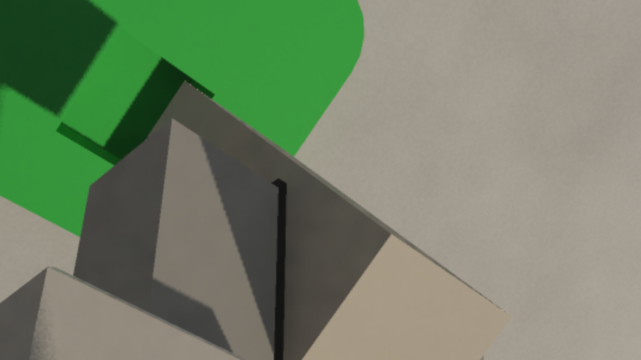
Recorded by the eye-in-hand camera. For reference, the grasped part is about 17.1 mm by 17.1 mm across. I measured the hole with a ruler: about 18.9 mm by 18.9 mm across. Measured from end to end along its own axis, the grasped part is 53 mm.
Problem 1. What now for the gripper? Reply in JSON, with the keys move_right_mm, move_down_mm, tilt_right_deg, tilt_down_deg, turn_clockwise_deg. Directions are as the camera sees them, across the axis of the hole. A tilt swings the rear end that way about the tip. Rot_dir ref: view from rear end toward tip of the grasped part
{"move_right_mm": -0.1, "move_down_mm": 0.2, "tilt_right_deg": 0, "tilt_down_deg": 0, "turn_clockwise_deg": 0}

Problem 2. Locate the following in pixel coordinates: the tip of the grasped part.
(199, 168)

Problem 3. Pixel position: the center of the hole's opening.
(137, 112)

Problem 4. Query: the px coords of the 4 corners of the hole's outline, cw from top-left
(121, 28), (215, 94), (152, 188), (55, 131)

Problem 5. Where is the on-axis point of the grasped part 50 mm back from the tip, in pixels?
(379, 339)

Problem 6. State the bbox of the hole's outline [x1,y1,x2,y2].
[55, 28, 215, 188]

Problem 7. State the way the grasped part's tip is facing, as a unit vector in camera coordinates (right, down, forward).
[-0.43, -0.42, 0.80]

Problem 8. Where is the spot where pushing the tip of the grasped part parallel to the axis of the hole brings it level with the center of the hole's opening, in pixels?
(138, 111)

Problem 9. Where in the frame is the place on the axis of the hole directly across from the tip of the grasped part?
(198, 169)
